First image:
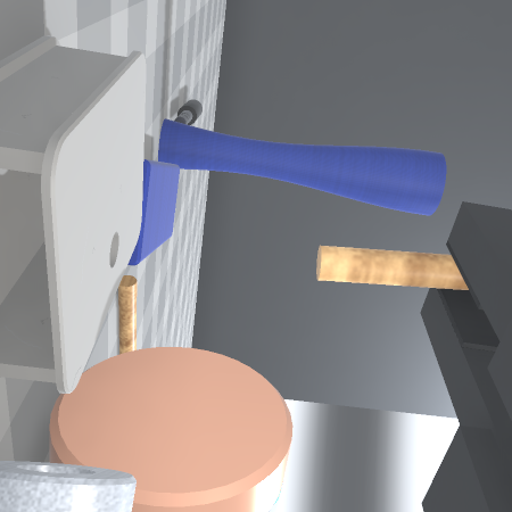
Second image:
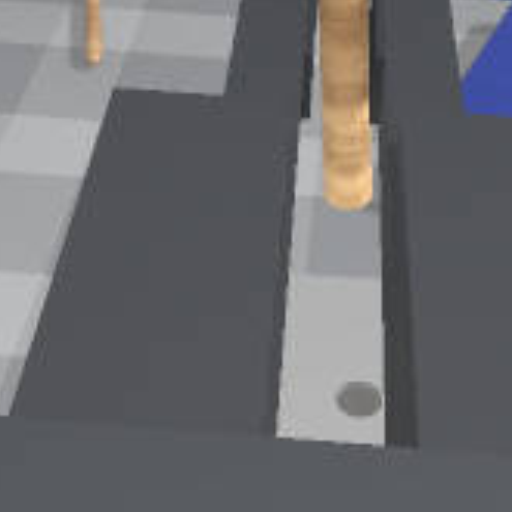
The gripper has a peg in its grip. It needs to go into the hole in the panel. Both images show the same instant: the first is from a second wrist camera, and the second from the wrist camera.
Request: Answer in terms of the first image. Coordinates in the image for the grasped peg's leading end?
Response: x=318, y=262
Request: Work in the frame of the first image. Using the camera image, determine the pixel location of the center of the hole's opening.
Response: x=114, y=249
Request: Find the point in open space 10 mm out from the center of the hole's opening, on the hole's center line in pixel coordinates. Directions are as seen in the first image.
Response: x=166, y=256
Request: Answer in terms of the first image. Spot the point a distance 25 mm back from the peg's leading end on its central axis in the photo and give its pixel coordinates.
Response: x=443, y=271
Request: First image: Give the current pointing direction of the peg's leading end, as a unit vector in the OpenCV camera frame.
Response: [-1.00, -0.07, -0.06]
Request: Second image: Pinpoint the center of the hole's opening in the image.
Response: x=358, y=399
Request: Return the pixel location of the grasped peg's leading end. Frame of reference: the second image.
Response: x=348, y=194
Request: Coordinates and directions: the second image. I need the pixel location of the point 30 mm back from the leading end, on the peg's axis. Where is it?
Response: x=344, y=10
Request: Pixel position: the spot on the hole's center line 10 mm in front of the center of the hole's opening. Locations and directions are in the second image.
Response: x=362, y=350
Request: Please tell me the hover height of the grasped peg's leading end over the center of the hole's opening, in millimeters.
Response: 39.8 mm
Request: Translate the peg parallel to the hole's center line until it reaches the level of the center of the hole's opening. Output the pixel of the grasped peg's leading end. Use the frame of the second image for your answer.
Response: x=334, y=401
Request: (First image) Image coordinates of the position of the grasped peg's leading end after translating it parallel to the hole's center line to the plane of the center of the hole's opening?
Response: x=113, y=235
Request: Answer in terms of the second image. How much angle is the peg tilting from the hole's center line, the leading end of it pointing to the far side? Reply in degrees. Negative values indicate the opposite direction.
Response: 0
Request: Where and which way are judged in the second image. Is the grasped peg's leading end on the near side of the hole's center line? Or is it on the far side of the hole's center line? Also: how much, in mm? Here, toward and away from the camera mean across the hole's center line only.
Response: Near side, 1.0 mm
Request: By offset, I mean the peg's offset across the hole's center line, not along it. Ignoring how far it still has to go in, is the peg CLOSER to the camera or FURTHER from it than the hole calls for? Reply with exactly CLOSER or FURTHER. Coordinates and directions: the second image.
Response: CLOSER
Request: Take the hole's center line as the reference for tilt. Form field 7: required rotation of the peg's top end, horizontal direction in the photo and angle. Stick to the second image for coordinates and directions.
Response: Right, 4°
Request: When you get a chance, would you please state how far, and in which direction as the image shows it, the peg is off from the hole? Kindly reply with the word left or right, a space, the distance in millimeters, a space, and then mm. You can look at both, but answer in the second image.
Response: left 3.7 mm
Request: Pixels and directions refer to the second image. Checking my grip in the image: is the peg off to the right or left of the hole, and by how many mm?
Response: Left, 3.7 mm
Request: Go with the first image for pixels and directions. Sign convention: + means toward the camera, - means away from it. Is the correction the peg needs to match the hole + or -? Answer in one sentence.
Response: The correction is -.
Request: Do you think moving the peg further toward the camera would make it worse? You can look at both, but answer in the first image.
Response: Yes
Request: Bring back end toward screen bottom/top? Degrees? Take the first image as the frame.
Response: Toward screen bottom, 4°
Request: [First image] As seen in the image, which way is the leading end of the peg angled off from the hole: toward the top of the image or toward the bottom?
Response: bottom
